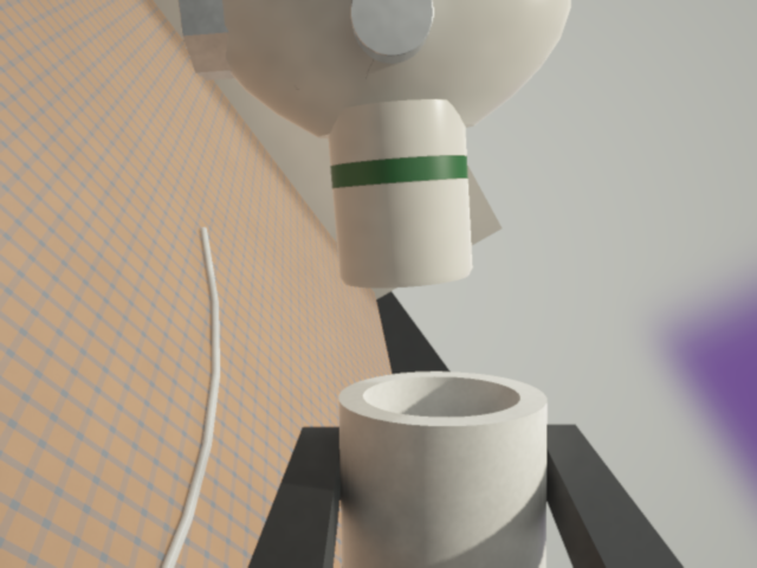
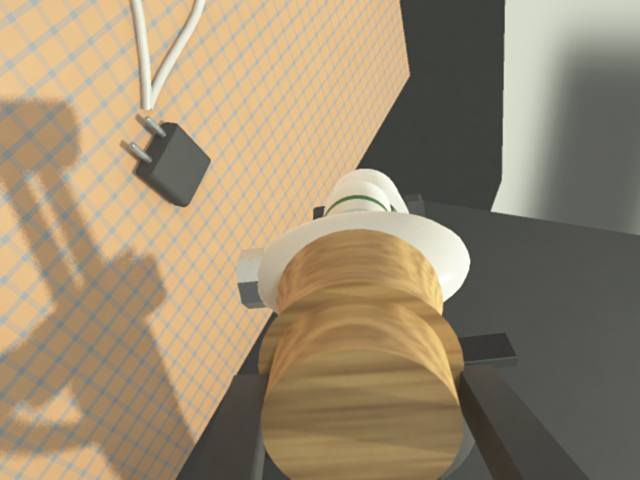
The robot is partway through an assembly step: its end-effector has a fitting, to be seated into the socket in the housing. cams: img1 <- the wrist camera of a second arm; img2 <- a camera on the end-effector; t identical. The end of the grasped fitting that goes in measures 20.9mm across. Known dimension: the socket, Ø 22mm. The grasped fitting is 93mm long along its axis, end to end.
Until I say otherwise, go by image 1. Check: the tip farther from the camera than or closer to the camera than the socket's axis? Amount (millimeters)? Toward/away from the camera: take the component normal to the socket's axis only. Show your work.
Image 1: tip at (405, 277), socket at (440, 394)
Image 2: tip at (357, 210), socket at (370, 227)
Let g be the gap along the axis, d the offset away from image 1's camera, and s the offset to the right in image 1
s ≈ -5.0 mm
In image 1 it looks 18.2 mm out along the axis: 0.97 g + 0.25 d + 0.01 s = 18.2
In image 2 it looks -6.2 mm out along the axis: 0.32 g - 0.93 d + 0.18 s = -6.2
Solving: g = 15.9 mm, d = 11.2 mm
=> Farther, 11.2 mm
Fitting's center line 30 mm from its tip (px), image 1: (392, 81)
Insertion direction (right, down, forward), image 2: [0.02, -0.33, 0.95]
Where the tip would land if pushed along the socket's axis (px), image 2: (354, 198)
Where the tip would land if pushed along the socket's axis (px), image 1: (407, 376)
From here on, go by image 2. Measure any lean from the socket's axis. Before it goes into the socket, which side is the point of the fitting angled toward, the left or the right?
It's angled toward the right.
